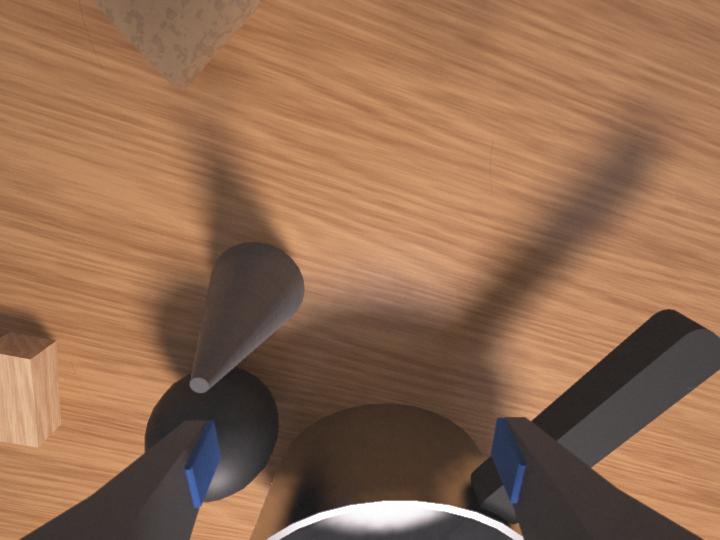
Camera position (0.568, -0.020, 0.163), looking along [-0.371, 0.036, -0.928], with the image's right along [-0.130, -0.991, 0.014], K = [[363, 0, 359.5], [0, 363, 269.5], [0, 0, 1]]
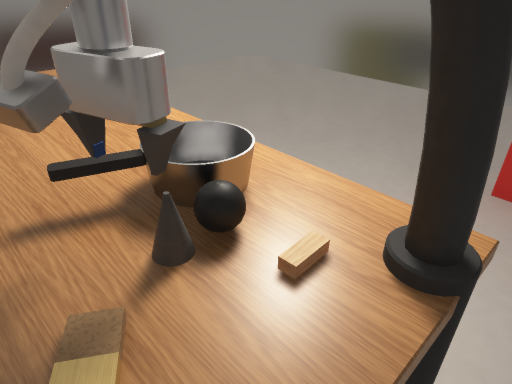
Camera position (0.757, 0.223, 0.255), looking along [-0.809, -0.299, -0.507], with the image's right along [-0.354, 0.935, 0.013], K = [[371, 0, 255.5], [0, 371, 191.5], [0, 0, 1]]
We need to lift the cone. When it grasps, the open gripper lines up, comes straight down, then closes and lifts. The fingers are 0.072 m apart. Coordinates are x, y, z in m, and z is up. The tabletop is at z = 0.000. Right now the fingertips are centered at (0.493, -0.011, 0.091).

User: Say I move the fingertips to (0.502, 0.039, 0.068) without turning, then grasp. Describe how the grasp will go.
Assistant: It's held firmly, and lifts cleanly.

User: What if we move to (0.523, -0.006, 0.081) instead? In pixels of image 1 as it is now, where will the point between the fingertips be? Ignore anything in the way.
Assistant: (322, 318)

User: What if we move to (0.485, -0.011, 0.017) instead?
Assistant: (357, 319)

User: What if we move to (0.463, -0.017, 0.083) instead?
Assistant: (388, 483)

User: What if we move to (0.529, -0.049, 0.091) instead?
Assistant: (507, 295)

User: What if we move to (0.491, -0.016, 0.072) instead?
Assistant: (374, 388)

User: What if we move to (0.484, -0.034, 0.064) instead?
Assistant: (428, 384)
